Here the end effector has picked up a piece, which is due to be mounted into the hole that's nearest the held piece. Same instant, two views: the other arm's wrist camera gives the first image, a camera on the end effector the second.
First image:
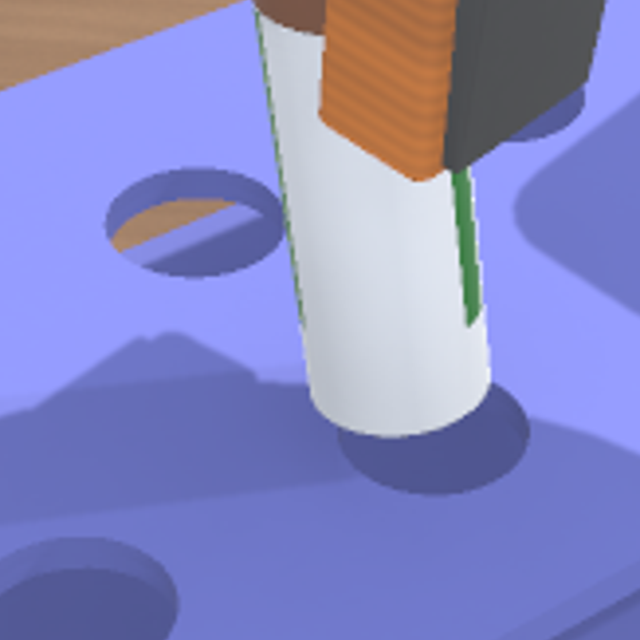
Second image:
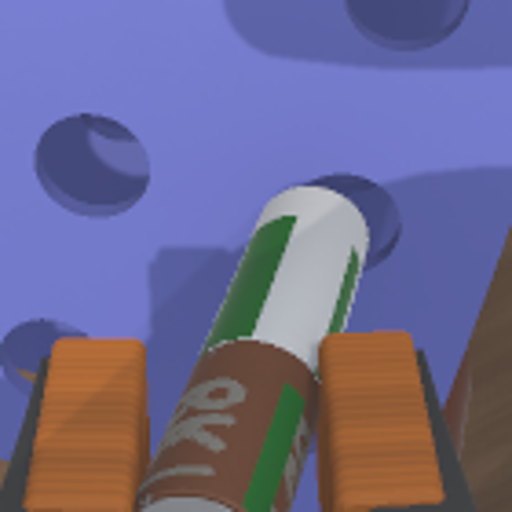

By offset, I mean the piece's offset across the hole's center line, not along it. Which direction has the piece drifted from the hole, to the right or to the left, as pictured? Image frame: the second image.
It has drifted to the left.

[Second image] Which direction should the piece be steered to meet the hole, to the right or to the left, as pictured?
It should be steered to the right.

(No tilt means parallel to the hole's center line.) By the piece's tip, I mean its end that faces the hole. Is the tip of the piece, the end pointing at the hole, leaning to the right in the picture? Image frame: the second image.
Yes

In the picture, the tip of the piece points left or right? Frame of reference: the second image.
right

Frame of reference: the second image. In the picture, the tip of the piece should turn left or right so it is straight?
left
